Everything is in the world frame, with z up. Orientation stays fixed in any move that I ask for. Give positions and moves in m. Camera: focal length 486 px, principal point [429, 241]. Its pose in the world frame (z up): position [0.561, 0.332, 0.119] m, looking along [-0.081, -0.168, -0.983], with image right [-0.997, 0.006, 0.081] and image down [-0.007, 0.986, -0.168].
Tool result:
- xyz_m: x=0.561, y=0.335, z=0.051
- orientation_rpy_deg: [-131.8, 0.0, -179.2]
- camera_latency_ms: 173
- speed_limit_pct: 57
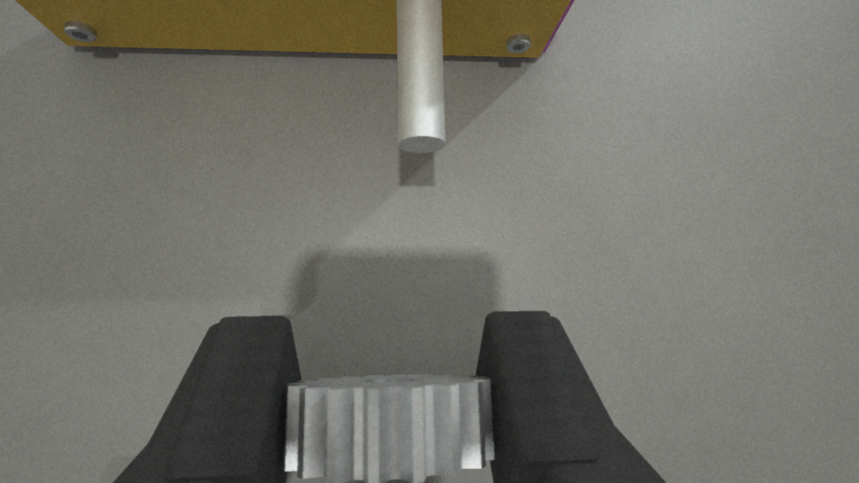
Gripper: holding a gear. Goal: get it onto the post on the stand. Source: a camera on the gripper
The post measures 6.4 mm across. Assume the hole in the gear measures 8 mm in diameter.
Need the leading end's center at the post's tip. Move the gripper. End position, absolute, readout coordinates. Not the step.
x=0.557, y=0.304, z=0.052
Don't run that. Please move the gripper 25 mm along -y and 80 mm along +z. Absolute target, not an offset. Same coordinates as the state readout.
x=0.561, y=0.310, z=0.131
